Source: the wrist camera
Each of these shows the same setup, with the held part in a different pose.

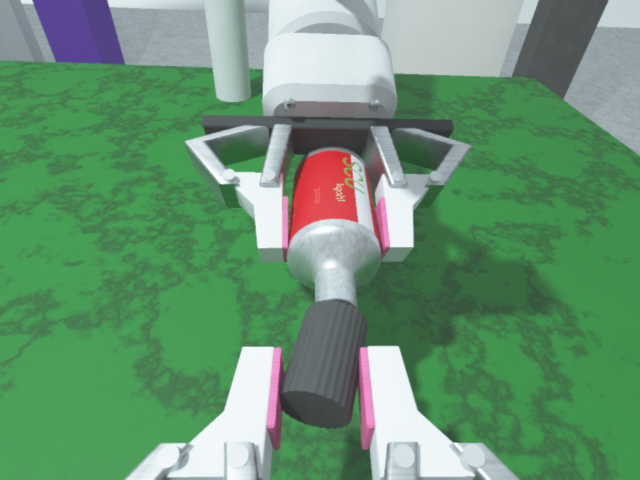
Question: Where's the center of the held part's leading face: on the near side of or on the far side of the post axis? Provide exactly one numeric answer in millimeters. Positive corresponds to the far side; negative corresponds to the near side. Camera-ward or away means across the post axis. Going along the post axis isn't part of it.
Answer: 0
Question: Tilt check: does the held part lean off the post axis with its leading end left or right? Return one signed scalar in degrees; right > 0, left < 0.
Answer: +13.5
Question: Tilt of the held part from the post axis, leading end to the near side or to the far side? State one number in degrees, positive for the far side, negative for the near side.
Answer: +2.0
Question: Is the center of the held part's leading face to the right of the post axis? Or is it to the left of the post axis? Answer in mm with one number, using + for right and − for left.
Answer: 0
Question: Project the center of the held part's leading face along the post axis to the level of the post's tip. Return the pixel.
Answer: (335, 311)
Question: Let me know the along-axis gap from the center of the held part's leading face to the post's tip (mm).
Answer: 3 mm

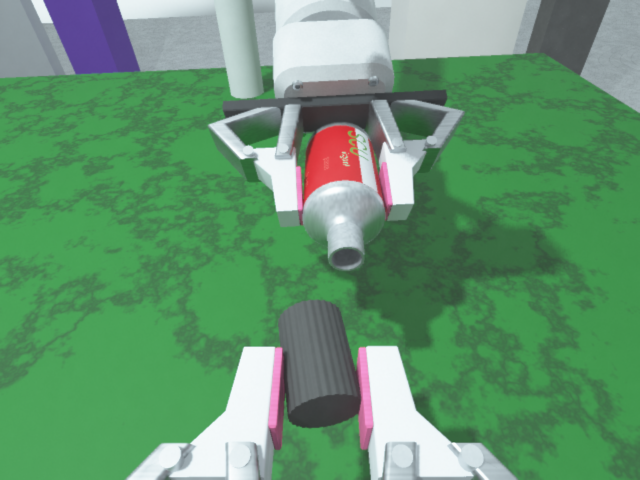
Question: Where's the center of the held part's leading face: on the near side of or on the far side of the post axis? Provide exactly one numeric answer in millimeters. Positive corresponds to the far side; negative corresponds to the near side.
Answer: -3
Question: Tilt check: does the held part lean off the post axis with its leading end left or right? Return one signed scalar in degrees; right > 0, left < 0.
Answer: -9.6
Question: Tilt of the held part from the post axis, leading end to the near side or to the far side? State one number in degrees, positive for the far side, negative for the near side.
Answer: 0.0
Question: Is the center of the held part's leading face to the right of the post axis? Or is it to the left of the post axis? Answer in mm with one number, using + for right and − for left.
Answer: -13
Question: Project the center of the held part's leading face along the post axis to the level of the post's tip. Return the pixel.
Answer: (311, 255)
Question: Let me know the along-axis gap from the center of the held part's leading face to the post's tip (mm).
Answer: 28 mm

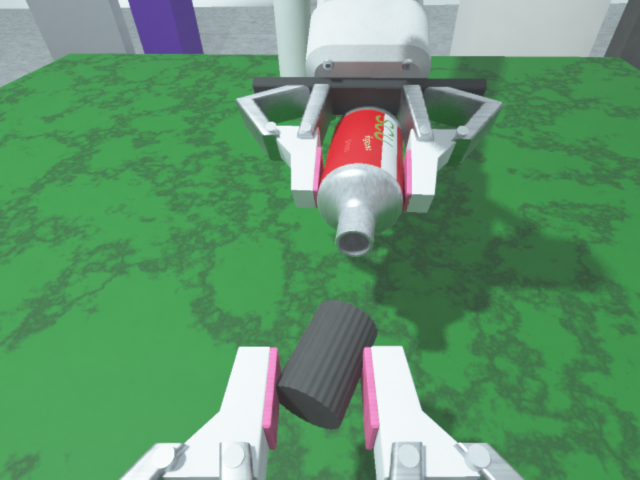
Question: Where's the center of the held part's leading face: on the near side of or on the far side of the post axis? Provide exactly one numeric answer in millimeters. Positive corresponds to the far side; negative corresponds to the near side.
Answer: +4
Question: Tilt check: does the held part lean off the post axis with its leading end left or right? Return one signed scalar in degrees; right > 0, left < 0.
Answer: +16.4
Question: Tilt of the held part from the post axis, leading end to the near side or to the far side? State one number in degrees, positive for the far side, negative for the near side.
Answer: -1.5
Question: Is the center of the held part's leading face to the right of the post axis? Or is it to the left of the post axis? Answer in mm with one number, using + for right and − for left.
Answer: +1
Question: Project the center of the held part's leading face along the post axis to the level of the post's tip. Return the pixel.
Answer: (355, 252)
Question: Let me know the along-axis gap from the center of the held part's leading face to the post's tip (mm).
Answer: 30 mm

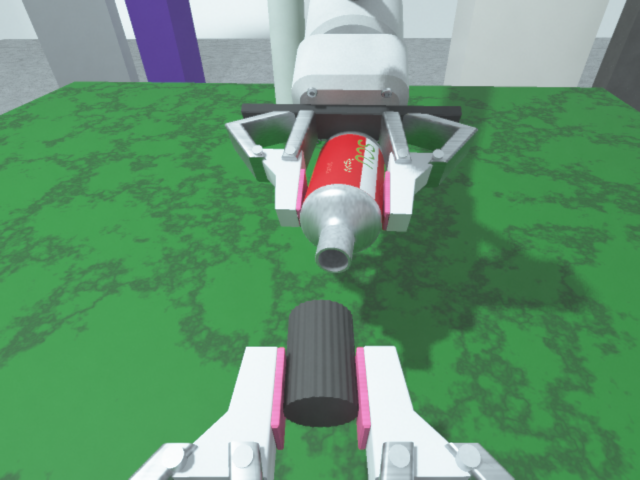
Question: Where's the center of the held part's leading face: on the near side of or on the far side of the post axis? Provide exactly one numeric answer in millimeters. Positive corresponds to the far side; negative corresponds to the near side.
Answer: -2
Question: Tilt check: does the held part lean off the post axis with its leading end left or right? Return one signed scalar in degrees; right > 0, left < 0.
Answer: -9.1
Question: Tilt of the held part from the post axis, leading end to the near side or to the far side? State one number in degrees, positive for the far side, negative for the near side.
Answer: -2.2
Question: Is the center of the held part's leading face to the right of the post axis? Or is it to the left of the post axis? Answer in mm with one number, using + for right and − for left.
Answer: 0
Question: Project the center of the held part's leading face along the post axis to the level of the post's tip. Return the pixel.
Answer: (332, 257)
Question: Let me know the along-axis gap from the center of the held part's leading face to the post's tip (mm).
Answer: 29 mm

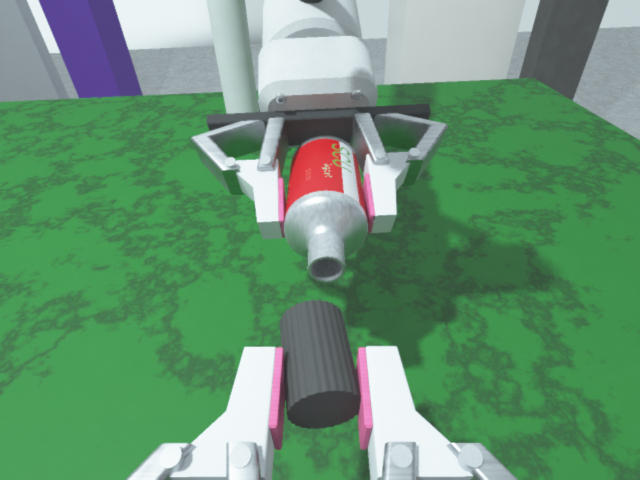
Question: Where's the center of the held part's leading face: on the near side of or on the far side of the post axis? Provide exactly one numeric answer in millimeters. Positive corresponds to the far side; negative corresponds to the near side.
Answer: 0
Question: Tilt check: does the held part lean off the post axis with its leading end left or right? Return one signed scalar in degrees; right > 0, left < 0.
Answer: -8.2
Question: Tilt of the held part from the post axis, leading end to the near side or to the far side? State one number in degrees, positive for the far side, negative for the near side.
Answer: +0.3
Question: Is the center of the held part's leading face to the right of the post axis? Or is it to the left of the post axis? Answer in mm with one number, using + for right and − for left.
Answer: -5
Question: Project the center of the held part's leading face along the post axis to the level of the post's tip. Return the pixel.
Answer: (312, 269)
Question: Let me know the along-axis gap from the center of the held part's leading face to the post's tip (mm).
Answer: 23 mm

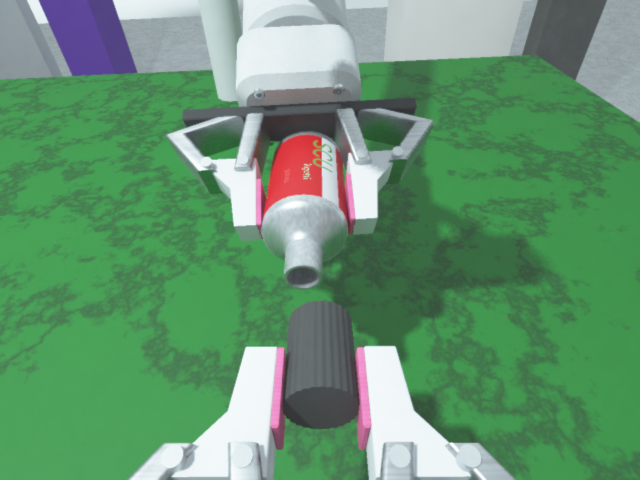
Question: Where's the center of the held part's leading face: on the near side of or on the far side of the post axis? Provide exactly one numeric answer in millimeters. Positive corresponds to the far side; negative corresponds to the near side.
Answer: 0
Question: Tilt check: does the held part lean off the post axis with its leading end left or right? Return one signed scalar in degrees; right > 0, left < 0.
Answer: -0.1
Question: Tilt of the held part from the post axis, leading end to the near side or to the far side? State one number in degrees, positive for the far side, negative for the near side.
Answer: +8.1
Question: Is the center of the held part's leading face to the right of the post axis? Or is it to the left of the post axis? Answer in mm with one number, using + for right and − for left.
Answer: +6
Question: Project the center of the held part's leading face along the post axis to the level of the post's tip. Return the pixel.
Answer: (320, 277)
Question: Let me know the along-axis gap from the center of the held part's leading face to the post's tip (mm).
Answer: 19 mm

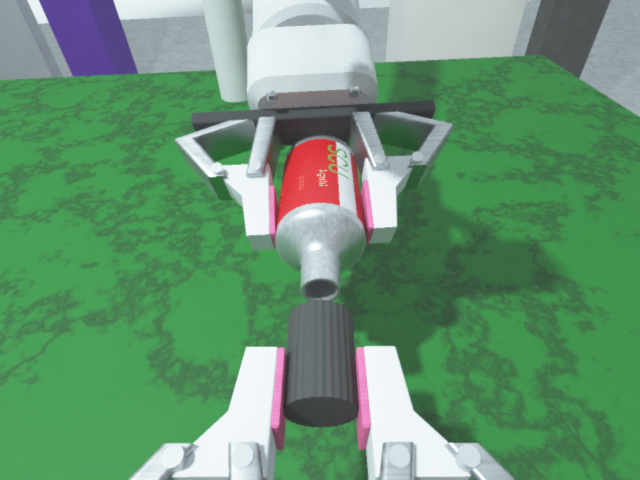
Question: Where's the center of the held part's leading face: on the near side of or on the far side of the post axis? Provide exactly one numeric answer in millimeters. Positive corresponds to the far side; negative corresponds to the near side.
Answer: 0
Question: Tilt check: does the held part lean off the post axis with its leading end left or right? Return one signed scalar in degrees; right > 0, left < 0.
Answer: 0.0
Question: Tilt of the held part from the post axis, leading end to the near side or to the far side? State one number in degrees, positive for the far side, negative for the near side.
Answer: 0.0
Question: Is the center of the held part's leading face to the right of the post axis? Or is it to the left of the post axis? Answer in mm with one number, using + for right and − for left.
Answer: 0
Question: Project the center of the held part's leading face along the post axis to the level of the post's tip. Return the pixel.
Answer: (320, 291)
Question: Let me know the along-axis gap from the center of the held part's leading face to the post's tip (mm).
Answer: 11 mm

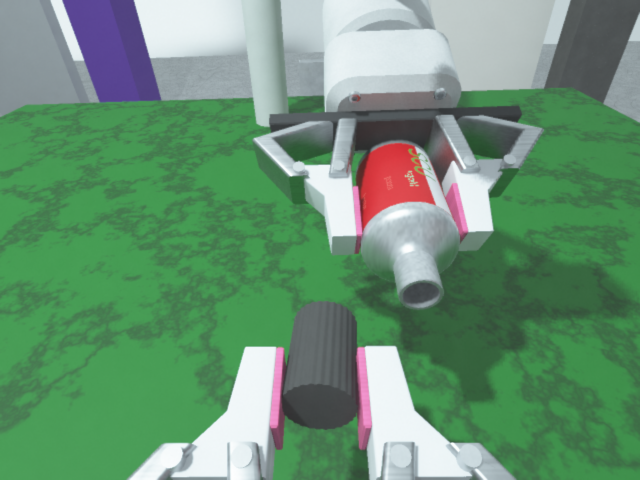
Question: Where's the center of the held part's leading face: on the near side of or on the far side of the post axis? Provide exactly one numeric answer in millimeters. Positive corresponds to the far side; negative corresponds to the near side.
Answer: +6
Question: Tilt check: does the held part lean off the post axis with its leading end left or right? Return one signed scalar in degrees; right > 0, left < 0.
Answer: +1.3
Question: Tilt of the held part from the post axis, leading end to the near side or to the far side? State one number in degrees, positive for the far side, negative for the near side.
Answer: +5.4
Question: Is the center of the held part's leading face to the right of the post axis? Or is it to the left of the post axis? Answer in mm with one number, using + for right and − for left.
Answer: -30
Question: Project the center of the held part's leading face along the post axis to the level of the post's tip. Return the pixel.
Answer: (325, 315)
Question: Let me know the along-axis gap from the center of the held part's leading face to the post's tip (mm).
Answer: 3 mm
